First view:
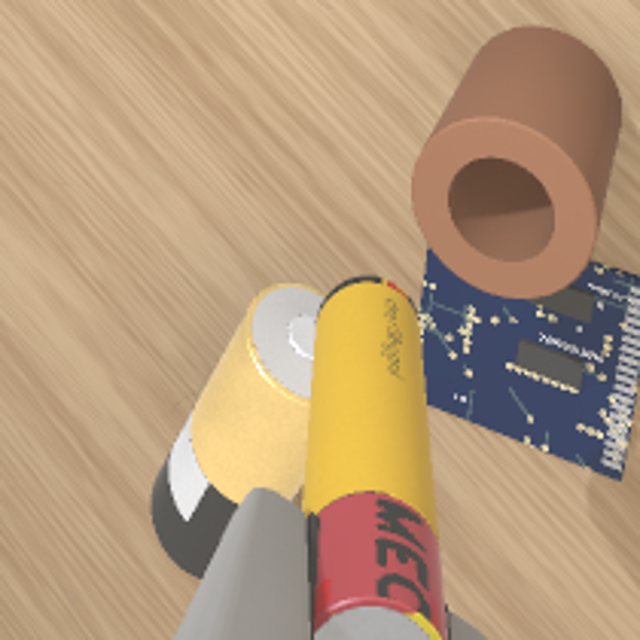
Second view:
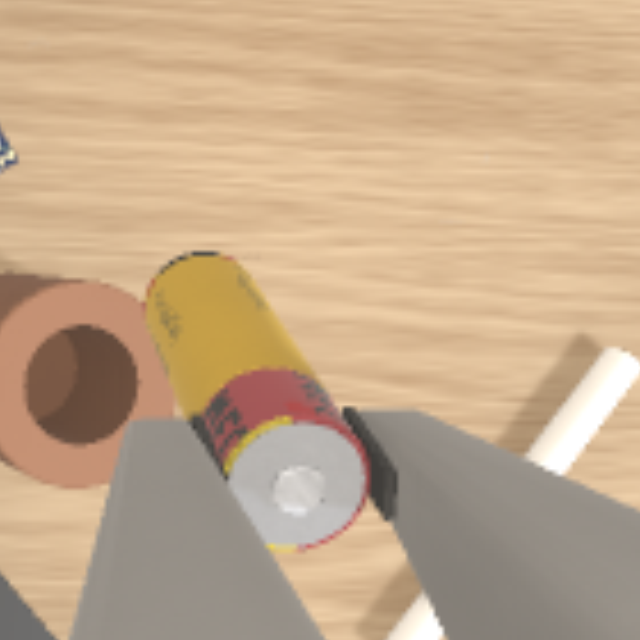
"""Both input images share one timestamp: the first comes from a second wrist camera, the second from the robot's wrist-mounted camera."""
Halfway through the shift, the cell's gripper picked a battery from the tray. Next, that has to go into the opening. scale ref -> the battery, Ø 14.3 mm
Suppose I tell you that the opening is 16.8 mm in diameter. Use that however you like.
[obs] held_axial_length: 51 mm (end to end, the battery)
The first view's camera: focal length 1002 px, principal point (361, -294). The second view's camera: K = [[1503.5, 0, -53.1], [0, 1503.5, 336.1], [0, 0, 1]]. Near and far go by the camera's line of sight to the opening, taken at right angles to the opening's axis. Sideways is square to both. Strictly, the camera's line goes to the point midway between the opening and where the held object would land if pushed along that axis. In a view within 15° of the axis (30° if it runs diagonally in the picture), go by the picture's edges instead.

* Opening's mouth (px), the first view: (500, 209)
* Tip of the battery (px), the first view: (367, 325)
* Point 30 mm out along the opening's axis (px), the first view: (449, 344)
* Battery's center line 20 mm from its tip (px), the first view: (368, 431)
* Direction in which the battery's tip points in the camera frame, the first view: [0.00, -0.01, 1.00]
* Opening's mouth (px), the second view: (81, 385)
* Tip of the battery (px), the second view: (199, 304)
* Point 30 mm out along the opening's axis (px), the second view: (164, 410)
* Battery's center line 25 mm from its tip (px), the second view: (241, 382)
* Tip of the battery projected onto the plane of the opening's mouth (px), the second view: (130, 296)
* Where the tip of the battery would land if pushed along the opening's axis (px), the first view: (418, 224)
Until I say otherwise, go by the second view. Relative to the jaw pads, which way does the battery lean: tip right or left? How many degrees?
0.0°
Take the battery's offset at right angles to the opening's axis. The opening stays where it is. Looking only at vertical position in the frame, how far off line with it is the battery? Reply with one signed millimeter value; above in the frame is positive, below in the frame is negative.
+13.6 mm
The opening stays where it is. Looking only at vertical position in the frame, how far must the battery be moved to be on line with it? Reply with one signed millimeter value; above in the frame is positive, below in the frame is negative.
-13.6 mm
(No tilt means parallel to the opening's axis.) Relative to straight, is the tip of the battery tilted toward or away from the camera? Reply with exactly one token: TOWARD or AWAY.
AWAY
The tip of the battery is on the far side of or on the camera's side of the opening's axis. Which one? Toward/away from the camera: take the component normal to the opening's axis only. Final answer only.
Far side
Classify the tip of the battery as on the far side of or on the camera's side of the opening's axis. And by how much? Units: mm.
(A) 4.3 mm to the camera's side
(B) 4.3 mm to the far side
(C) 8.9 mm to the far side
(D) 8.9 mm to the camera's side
B
